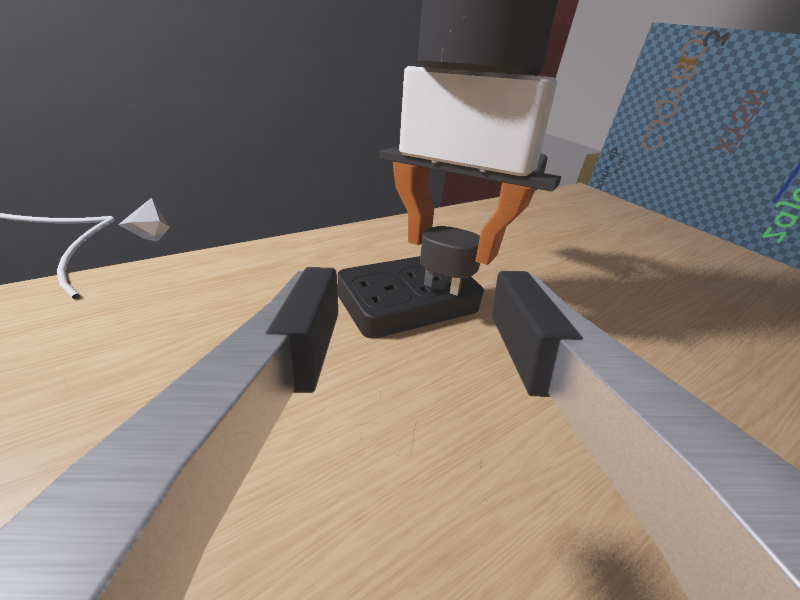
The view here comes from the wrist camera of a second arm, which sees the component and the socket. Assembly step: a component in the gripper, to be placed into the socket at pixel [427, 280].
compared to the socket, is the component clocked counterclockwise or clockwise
counterclockwise
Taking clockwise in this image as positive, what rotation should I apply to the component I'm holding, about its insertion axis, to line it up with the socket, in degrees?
+32°
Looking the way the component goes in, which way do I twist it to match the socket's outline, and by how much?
Clockwise, 32°
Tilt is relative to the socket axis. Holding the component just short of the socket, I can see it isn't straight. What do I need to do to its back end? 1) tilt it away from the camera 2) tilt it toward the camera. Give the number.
2
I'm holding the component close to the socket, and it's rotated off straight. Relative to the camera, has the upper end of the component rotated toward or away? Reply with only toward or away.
away
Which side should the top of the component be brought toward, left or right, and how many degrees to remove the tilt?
Right, 3°
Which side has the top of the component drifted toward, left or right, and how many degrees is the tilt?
Left, 3°
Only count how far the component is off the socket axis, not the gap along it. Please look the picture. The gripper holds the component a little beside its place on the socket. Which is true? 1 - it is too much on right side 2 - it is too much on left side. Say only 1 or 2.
1
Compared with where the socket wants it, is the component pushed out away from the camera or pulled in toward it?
Pulled in
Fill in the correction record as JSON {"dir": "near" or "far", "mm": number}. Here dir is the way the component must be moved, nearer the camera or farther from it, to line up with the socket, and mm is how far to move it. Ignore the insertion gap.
{"dir": "far", "mm": 12.3}
